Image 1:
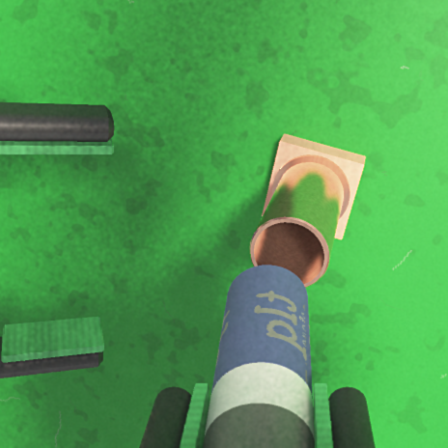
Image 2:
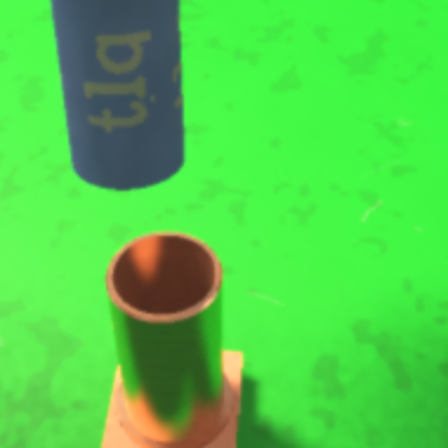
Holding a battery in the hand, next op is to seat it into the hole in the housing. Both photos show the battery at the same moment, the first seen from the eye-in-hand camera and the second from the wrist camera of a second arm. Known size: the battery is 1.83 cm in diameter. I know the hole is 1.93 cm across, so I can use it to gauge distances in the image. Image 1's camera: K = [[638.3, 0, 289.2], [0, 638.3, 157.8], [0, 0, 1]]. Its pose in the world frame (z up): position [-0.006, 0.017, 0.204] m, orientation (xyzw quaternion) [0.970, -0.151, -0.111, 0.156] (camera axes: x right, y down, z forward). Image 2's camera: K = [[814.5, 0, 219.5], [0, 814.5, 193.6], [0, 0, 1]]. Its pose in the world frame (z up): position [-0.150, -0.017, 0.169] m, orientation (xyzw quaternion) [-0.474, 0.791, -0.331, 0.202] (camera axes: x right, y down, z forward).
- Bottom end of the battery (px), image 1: [267, 299]
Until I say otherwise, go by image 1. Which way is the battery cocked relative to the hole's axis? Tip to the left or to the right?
Left
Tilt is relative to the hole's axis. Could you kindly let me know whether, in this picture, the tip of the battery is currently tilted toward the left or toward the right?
The tip is tilted toward the left.
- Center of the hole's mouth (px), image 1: [288, 254]
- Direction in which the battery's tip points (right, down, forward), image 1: [0.00, -0.36, 0.93]
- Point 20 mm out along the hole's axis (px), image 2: [157, 196]
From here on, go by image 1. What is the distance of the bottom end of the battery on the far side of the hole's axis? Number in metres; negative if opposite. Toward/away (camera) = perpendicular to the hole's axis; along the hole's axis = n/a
-0.0039
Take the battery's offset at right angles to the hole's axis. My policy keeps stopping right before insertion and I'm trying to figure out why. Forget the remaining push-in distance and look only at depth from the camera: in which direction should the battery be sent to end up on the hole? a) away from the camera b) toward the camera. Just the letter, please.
a
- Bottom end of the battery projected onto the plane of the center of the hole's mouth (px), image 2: [142, 275]
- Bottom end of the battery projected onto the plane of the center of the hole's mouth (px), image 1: [289, 241]
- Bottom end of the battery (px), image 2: [129, 160]
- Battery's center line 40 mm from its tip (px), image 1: [259, 434]
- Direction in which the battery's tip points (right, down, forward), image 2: [0.01, 0.82, 0.57]
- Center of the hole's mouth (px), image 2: [164, 273]
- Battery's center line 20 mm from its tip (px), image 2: [119, 45]
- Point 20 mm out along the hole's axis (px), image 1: [274, 294]
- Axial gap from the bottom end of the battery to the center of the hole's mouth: 0.0288 m
